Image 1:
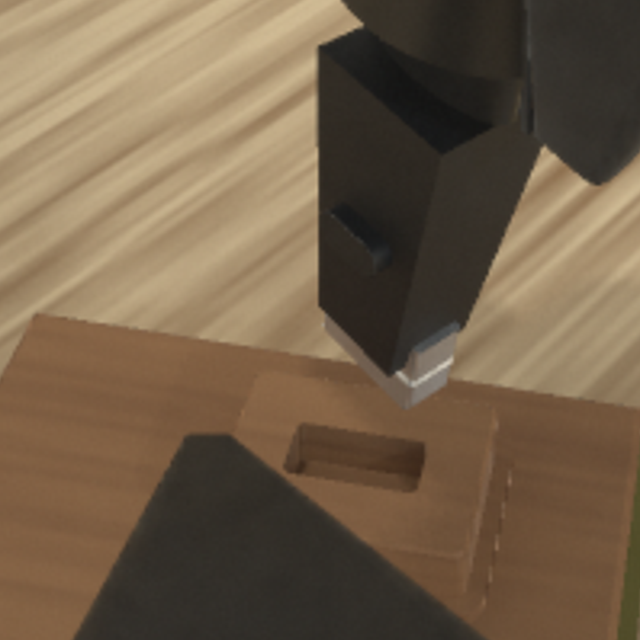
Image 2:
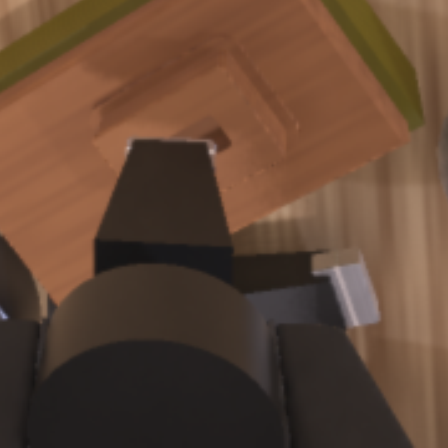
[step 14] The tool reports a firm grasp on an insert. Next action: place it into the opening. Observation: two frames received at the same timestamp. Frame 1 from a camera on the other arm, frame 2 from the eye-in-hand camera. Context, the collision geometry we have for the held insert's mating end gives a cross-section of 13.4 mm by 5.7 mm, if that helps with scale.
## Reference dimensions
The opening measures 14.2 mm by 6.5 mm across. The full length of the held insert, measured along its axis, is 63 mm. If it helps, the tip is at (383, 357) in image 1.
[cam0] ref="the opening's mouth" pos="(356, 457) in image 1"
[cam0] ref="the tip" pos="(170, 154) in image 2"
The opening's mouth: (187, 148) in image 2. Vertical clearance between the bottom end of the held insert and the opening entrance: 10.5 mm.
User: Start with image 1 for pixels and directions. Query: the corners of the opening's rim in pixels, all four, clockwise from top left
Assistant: (298, 421), (429, 442), (416, 494), (281, 471)

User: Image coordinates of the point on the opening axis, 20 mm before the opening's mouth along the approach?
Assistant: (354, 326)

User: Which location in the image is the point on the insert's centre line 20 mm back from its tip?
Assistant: (411, 222)

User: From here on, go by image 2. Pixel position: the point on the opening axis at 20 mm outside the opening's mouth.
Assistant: (170, 217)

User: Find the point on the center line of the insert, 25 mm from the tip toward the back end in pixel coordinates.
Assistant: (166, 237)

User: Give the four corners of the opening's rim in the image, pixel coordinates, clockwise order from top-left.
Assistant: (141, 152), (211, 113), (233, 145), (163, 183)

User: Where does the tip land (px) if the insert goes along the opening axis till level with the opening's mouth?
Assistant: (179, 121)

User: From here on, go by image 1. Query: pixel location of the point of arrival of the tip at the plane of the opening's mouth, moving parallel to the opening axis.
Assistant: (383, 423)

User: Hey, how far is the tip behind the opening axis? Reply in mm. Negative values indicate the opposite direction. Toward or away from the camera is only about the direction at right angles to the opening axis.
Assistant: 4.2

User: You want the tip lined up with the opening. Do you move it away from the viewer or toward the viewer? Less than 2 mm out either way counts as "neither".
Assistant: toward

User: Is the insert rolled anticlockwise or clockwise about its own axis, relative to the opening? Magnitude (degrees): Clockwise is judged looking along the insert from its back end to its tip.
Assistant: 36.1 degrees clockwise

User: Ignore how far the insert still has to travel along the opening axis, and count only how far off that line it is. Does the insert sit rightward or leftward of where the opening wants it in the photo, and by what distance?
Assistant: Rightward, 2.9 mm

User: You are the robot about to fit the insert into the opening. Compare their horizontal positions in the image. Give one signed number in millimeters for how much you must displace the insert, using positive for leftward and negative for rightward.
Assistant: +2.9 mm

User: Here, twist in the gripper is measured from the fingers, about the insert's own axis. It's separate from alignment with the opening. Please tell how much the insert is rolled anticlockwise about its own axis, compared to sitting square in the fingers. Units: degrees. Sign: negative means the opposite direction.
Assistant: -1.4

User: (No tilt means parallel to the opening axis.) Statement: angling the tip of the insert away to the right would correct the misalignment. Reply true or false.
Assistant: true

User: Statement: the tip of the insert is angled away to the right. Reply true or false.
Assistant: false

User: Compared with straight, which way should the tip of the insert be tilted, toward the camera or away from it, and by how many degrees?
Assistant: Toward the camera, 1.8°

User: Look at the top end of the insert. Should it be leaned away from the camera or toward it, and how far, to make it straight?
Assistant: Away from the camera, 1.8 degrees

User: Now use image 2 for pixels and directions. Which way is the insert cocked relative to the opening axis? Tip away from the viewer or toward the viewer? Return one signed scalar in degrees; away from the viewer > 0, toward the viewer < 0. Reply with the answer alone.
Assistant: 5.8

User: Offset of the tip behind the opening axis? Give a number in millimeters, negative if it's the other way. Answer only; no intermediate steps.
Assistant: -4.5

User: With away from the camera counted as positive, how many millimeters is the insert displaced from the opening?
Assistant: -4.5 mm
